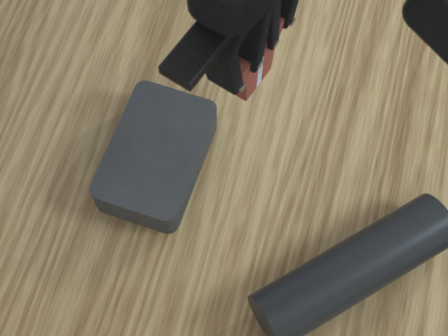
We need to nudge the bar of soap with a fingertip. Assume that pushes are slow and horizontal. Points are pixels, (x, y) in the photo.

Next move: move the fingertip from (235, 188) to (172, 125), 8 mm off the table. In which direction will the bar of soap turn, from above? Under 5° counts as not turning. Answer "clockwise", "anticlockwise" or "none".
anticlockwise
